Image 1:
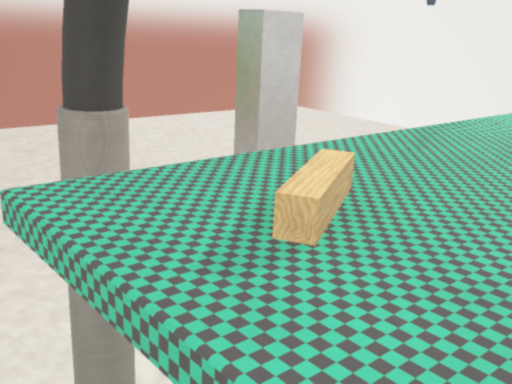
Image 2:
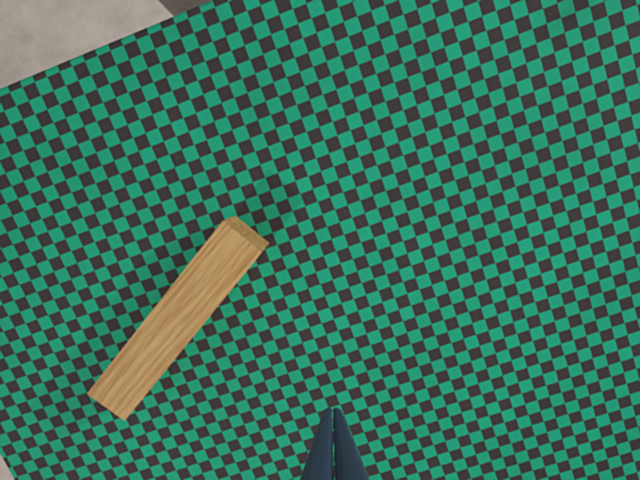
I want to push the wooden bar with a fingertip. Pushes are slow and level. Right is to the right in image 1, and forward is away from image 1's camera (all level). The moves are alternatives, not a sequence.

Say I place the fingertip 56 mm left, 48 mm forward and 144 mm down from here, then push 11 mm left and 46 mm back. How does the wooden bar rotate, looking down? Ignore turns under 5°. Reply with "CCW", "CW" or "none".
none

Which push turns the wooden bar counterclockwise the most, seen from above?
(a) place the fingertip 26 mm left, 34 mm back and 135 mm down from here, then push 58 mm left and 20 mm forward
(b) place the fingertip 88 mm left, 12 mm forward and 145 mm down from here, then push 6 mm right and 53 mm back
(a)

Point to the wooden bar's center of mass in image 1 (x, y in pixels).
(319, 189)

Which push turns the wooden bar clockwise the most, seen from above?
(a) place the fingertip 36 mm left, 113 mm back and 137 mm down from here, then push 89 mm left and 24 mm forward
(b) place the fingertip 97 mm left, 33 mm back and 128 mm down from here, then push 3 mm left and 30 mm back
(a)

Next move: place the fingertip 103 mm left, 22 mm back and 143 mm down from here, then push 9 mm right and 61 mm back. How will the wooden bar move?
It slides, and turns counterclockwise by about 10° (seen from above).

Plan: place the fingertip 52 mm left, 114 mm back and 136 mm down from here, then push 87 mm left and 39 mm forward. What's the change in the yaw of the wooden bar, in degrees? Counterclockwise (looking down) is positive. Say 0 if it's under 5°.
-43

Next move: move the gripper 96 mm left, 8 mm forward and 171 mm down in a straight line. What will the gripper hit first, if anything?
The wooden bar

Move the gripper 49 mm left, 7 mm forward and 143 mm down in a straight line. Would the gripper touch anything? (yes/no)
yes

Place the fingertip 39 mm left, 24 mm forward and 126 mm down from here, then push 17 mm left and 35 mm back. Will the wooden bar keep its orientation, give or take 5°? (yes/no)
yes

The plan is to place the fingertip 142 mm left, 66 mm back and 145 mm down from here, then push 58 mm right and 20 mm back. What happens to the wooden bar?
It slides, and turns counterclockwise by about 20° (seen from above).

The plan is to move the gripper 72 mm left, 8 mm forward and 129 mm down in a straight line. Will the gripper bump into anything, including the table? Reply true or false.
true

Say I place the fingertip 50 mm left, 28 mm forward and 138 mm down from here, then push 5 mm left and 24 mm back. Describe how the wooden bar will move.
It slides along with almost no turn.

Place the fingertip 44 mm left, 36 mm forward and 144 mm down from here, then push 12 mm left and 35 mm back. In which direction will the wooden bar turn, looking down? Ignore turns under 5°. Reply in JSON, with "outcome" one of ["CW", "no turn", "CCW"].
{"outcome": "no turn"}

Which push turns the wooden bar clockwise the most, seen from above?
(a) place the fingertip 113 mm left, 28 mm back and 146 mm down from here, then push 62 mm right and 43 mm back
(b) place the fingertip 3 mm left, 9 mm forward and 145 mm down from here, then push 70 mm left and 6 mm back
(a)
